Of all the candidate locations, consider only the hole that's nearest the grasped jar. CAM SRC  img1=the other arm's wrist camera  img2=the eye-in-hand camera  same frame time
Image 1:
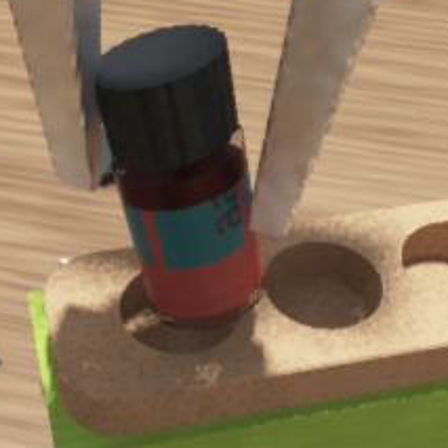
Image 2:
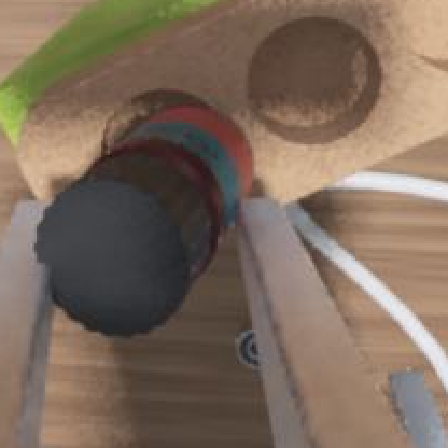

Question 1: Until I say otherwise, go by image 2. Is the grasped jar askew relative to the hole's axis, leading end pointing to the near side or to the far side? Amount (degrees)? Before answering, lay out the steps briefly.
Leading end at (196, 160)
30 mm back along its center line: (145, 219)
If it were straight, that would be at (201, 245)
The difference has a component of 22.2 px to the near side
At about 6.44 px/mm, that's 22.2 / 6.44 = 3.4 mm
Its rear end leans asin(3.4 / 30) = 7° that way, so its leading end points to the far side
So: 7° to the far side

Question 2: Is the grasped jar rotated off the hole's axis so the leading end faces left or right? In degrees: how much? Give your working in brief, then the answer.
Leading end at (196, 160)
30 mm back along its center line: (145, 219)
If it were straight, that would be at (201, 245)
The difference has a component of 56.3 px left
At about 7.12 px/mm, that's 56.3 / 7.12 = 7.9 mm
Its rear end leans asin(7.9 / 30) = 15° that way, so its leading end points right
So: 15° right
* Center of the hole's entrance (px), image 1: (180, 306)
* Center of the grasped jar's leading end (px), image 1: (208, 300)
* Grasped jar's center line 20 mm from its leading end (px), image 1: (188, 206)
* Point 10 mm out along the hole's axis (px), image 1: (181, 269)
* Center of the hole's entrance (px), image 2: (165, 151)
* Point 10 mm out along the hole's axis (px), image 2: (164, 174)
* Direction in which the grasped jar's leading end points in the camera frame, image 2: [0.30, -0.14, 0.94]
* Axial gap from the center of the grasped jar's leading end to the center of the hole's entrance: 3.6 mm
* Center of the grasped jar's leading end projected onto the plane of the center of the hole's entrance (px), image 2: (196, 153)
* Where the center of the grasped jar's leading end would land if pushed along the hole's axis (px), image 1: (207, 313)

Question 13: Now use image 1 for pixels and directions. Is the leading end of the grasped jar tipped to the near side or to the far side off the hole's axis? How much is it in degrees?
9° to the near side

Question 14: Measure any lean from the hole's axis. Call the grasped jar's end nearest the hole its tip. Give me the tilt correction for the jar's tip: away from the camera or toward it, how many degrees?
Away from the camera, 9°
